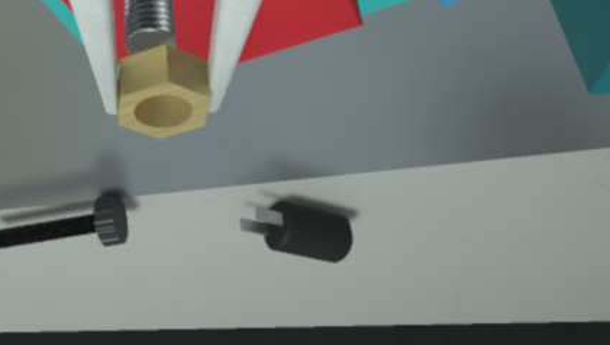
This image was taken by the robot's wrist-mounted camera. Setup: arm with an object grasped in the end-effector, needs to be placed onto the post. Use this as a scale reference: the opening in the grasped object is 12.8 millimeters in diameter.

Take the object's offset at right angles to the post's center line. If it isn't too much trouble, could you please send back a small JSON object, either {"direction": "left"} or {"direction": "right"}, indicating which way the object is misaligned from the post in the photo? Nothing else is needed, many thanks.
{"direction": "right"}
